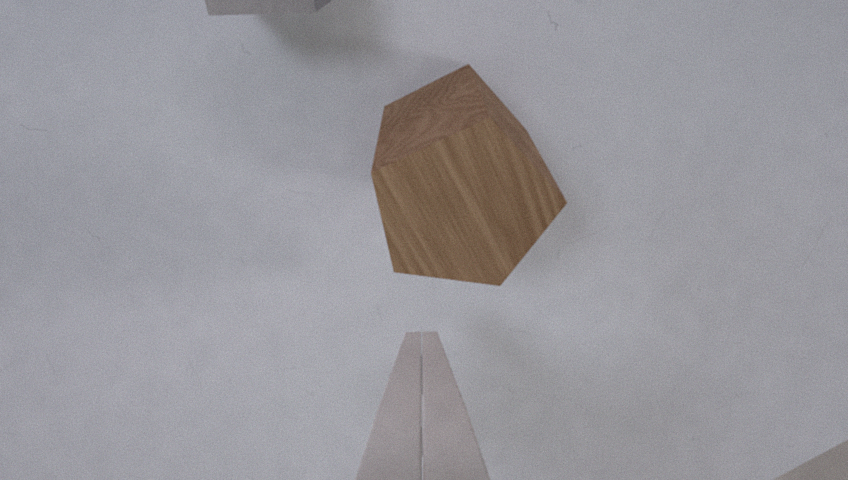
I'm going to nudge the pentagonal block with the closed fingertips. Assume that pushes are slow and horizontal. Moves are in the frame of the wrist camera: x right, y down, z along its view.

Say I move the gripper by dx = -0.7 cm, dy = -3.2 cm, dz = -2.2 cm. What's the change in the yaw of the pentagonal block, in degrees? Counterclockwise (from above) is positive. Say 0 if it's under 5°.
-28

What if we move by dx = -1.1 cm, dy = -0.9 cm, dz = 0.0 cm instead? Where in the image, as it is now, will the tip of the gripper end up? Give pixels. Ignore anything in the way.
[382, 317]

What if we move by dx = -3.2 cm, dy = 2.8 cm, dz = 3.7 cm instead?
[334, 399]

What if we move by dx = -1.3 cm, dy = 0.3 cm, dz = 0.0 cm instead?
[376, 358]

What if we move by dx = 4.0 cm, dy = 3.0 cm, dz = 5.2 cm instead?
[521, 392]
